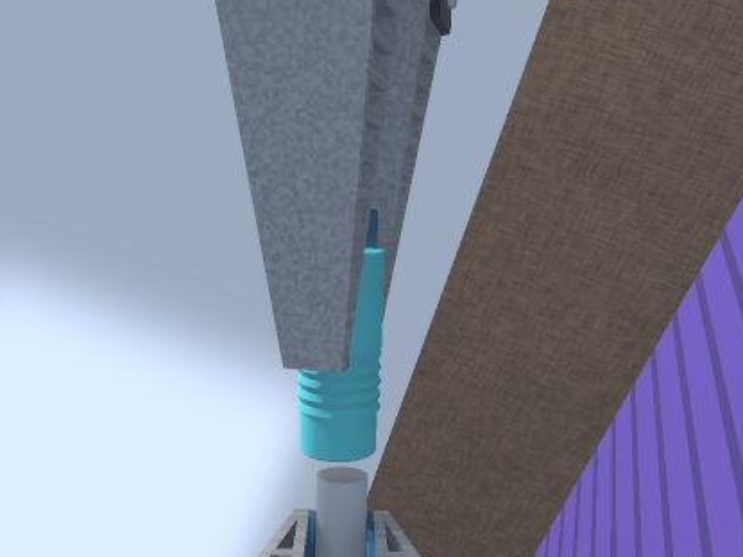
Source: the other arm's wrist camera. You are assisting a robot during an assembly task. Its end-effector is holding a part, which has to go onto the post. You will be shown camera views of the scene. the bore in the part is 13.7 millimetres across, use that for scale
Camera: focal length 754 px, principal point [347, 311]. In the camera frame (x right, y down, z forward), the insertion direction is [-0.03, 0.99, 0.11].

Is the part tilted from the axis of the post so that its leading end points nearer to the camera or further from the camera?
Further
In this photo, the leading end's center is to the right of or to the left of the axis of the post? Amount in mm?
Left, 1 mm
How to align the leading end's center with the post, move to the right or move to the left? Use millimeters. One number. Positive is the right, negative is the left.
1
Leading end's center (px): [337, 448]
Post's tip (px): [342, 474]
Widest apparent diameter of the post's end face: 51 px
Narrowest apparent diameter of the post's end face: 16 px
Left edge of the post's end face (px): [316, 473]
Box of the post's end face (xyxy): [316, 466, 367, 483]
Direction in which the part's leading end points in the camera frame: [-0.02, 0.99, 0.16]
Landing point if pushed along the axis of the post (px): [337, 473]
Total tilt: 3 degrees
